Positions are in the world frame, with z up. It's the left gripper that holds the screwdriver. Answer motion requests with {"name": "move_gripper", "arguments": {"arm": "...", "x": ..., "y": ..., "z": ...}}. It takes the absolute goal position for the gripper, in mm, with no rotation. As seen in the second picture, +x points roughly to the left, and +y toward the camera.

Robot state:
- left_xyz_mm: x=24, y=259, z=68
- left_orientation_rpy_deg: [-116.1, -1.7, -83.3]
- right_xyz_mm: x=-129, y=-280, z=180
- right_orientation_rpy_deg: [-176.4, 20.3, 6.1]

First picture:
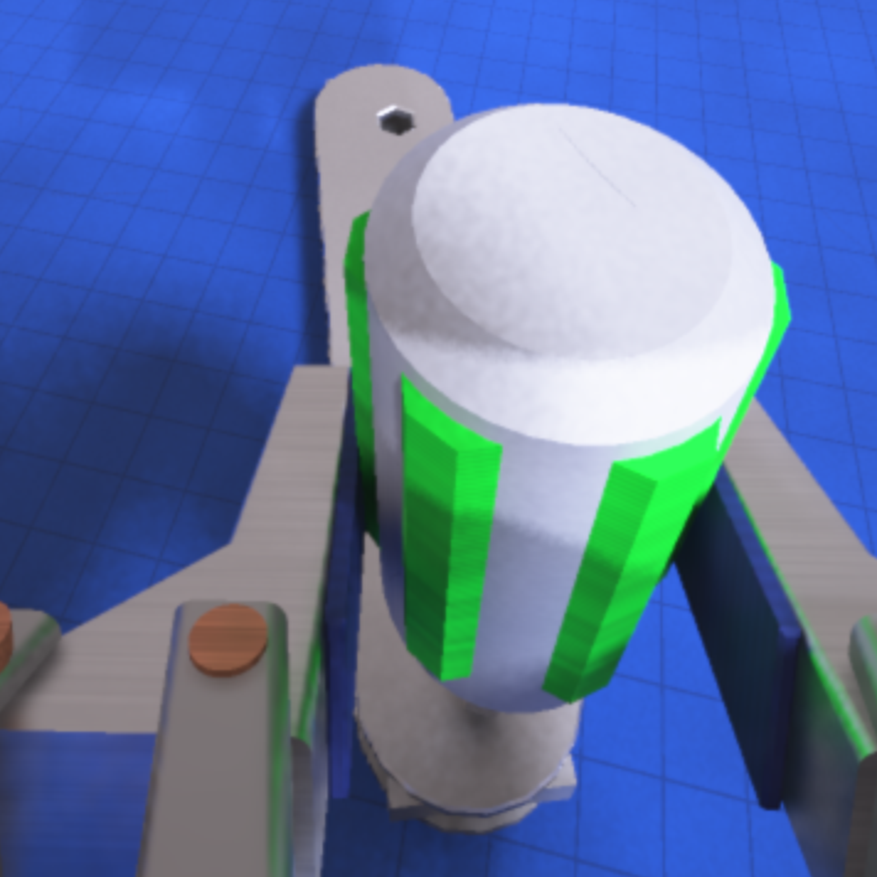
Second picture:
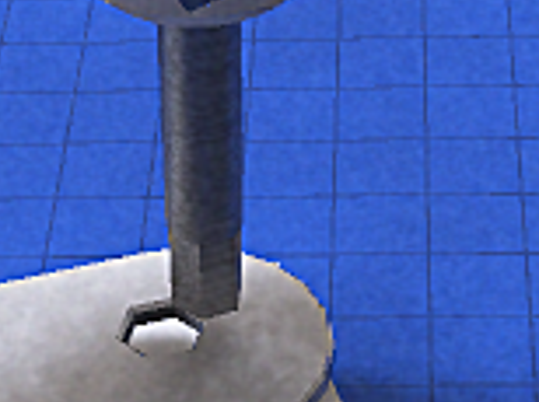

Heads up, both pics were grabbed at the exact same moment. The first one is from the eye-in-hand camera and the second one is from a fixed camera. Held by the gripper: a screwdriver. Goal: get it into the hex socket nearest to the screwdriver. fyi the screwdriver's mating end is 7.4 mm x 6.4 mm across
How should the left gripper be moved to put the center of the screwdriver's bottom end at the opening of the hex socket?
{"name": "move_gripper", "arguments": {"arm": "left", "x": 29, "y": 259, "z": 65}}
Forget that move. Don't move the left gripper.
{"name": "move_gripper", "arguments": {"arm": "left", "x": 24, "y": 259, "z": 68}}
